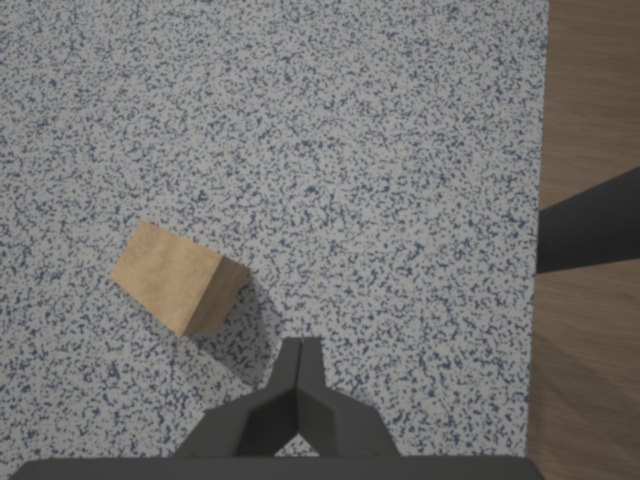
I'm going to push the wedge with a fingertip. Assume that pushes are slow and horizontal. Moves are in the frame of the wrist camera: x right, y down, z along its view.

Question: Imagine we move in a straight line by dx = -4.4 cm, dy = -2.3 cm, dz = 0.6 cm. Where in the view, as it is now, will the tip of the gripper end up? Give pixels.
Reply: (196, 294)

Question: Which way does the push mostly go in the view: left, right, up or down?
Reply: left

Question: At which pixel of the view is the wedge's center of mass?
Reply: (183, 277)

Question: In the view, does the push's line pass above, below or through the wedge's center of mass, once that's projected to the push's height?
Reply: Through it

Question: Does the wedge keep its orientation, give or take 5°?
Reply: Yes

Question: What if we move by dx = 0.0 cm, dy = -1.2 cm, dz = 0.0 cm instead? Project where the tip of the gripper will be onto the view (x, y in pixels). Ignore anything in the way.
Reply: (303, 327)

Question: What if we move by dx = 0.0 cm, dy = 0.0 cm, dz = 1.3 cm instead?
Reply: (304, 346)

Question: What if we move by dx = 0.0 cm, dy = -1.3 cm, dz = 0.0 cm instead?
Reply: (303, 324)

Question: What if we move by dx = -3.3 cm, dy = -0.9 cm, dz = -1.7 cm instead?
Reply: (198, 350)

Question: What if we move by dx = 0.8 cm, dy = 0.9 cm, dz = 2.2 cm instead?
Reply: (323, 358)

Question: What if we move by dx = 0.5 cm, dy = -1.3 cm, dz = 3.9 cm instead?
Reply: (317, 303)
